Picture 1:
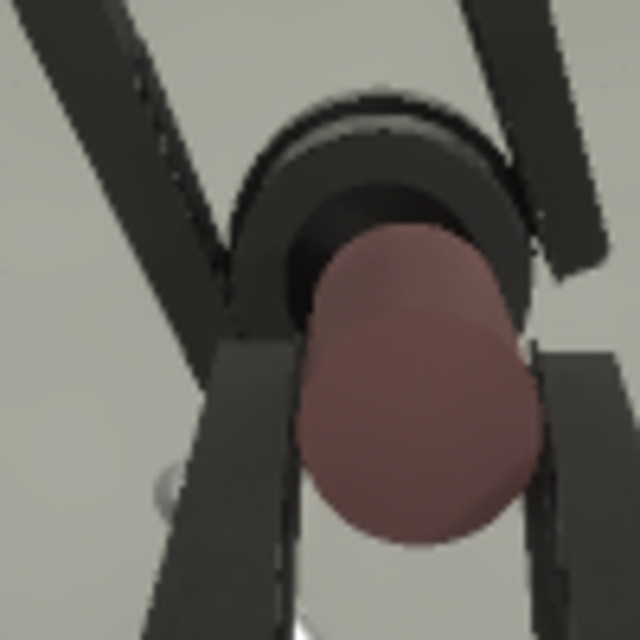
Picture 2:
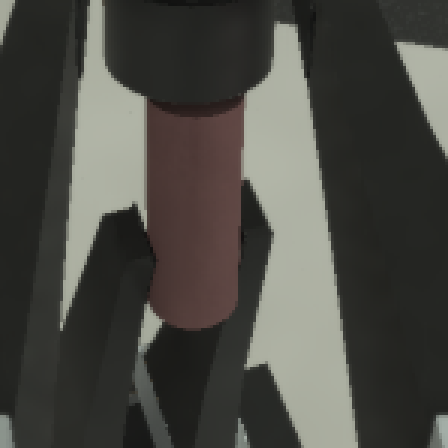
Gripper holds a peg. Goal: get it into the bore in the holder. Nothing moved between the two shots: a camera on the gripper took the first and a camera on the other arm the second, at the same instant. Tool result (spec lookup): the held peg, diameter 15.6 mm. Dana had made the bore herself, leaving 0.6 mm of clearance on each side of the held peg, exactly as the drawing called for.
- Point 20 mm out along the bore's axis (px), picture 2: (186, 164)

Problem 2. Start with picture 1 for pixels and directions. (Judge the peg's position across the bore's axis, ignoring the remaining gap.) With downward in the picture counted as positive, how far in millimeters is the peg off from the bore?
+1.9 mm

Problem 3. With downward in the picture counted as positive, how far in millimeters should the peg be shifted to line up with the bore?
-1.9 mm
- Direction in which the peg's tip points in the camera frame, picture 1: [-0.02, -0.23, 0.97]
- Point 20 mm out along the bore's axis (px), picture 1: (384, 321)
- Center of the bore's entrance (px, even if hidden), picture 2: (188, 57)
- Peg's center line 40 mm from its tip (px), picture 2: (192, 284)
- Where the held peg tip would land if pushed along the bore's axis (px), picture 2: (196, 49)
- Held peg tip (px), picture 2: (195, 89)
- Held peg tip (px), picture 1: (407, 317)

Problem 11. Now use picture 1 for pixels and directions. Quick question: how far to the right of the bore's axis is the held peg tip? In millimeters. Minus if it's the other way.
2.0

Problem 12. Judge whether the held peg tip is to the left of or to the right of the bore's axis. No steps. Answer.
Right
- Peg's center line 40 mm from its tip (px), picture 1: (419, 421)
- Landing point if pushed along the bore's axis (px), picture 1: (406, 303)
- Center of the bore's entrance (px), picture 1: (382, 281)
